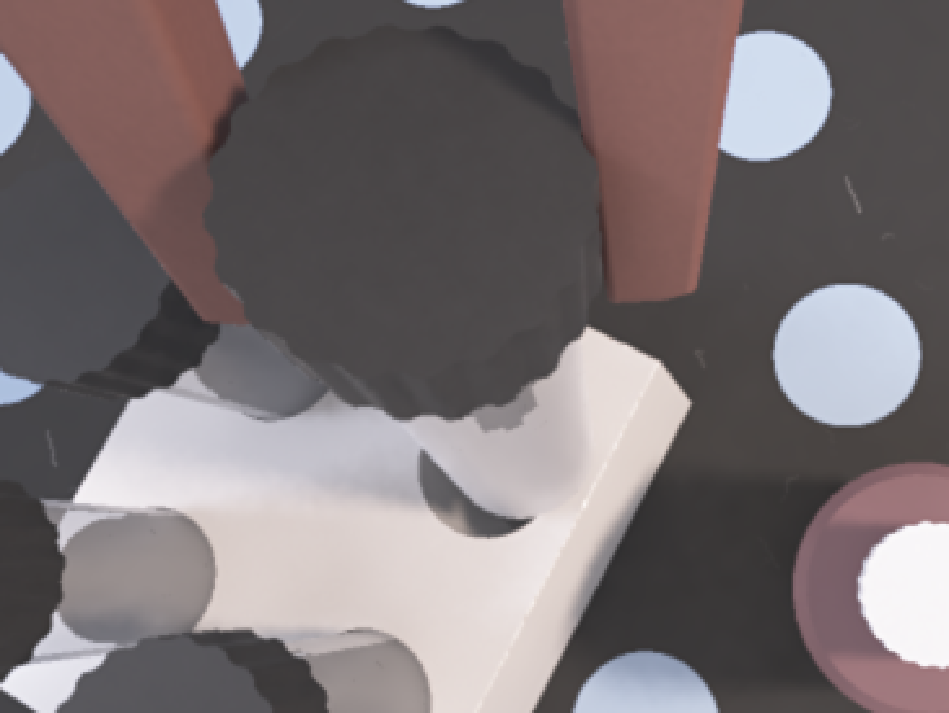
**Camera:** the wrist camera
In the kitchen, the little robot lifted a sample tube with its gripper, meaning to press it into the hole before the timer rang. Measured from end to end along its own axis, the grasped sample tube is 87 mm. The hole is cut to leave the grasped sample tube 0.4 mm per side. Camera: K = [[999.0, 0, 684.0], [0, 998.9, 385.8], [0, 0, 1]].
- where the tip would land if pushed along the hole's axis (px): (526, 449)
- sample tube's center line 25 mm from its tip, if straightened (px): (468, 426)
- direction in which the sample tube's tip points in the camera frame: [-0.06, 0.27, 0.96]
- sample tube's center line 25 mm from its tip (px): (504, 407)
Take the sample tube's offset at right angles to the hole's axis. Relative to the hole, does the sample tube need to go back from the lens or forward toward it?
Back from the lens, 5.0 mm.
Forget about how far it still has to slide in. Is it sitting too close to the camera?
Yes
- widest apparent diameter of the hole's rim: 147 px
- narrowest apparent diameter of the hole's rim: 138 px
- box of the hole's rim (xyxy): [418, 393, 559, 538]
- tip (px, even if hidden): (522, 447)
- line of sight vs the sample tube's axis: 13°
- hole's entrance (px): (488, 464)
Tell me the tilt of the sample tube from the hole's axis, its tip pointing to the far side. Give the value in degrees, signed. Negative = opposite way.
8
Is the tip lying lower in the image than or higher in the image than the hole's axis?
higher
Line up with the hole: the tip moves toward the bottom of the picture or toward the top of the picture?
down
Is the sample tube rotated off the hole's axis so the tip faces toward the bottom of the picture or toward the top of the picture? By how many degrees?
9° down
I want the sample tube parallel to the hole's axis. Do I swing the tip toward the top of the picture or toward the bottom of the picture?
up
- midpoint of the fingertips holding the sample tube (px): (455, 294)
